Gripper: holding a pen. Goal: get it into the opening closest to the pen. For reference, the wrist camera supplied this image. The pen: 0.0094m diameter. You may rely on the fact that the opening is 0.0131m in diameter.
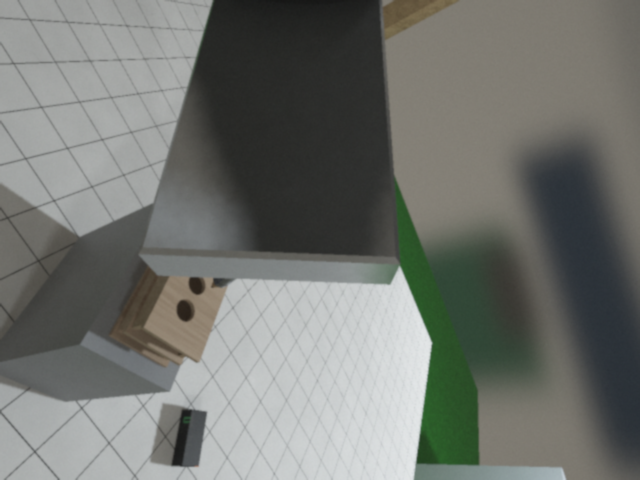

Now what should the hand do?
Tilt the pen's tail end 10 deg down in the image and 21 deg farther from the camera, pivoting on its leading end. Move the pen 0.0040 m up in the image. Then slide it straight in.
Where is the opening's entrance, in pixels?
[197, 284]
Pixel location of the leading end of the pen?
[211, 287]
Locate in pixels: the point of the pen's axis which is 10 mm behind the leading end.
[218, 282]
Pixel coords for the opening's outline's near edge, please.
[188, 286]
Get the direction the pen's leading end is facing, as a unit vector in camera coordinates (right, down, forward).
[-0.57, 0.37, 0.73]
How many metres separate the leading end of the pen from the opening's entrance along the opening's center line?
0.0102 m
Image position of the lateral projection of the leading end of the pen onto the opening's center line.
[209, 280]
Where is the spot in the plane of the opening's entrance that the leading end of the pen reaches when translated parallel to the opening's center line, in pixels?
[199, 290]
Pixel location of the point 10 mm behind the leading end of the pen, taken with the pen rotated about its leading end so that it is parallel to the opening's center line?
[224, 283]
